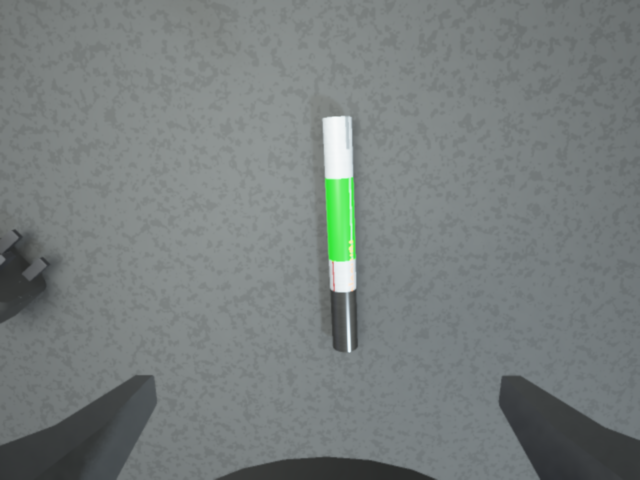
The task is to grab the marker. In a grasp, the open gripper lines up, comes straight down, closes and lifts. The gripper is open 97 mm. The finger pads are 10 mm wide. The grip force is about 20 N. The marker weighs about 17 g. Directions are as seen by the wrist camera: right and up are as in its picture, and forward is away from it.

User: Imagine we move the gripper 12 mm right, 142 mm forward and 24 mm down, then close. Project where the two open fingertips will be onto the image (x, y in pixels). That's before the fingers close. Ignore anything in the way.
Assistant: (267, 341) and (415, 341)

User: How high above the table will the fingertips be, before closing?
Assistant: 4 mm

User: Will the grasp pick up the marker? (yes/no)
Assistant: yes

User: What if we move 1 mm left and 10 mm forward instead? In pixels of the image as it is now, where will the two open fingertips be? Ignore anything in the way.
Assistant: (167, 375) and (481, 376)

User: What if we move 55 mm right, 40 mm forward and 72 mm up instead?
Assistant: (342, 163) and (594, 161)

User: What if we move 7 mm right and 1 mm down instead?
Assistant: (181, 391) and (526, 392)

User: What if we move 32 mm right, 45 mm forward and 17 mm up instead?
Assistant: (283, 303) and (527, 303)

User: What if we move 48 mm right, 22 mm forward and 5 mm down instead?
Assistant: (322, 377) and (610, 377)

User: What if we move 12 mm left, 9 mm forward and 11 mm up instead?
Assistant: (128, 339) and (445, 339)

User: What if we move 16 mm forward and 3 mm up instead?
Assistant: (177, 360) and (476, 360)

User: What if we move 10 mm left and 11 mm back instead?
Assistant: (98, 405) and (481, 406)
